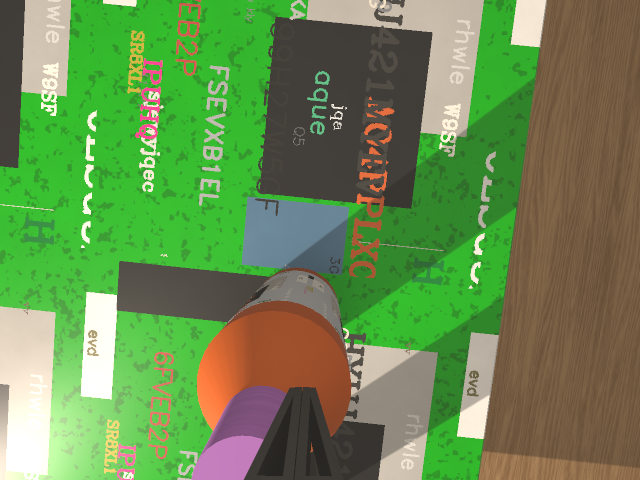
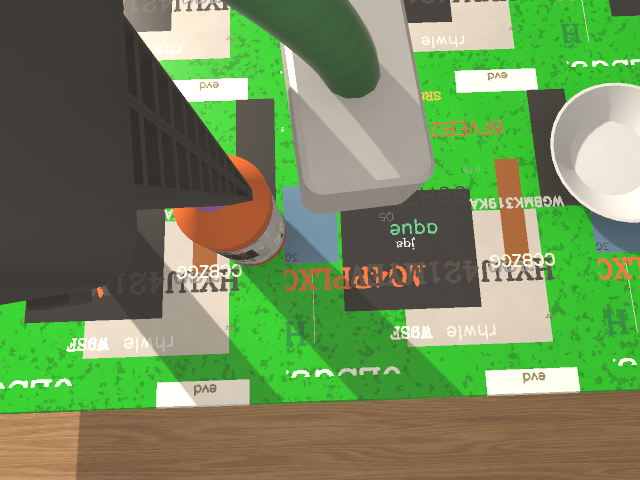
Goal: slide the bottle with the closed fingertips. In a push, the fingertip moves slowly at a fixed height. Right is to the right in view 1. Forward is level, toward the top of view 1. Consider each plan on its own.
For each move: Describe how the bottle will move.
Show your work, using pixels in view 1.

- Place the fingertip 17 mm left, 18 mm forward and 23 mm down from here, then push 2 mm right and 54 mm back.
Center of mass: (287, 342)
Path: (252, 311) to (261, 474)
The push is 149 mm up, and the edge of the base is 32 mm past the center of mass.
Tipping takes table friction over about 0.2, and most tables have more.
Answer: It starts to tip over.

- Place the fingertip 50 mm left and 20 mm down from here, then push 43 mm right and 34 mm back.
Center of mass: (287, 342)
Path: (149, 370) to (288, 475)
The push is 152 mm up, and the edge of the base is 32 mm past the center of mass.
Tipping takes table friction over about 0.2, and most tables have more.
Answer: It starts to tip over.
